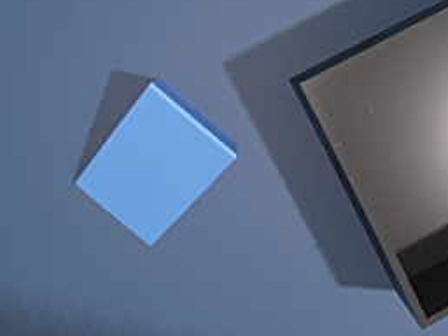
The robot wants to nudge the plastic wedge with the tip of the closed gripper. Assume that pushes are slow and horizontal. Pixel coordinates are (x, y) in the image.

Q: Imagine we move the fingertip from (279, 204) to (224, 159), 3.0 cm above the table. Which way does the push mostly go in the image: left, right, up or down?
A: left

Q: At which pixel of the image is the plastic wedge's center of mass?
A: (164, 153)

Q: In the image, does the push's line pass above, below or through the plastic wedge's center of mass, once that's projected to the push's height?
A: Above it

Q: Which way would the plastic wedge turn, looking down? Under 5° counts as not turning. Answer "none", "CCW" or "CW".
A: CCW
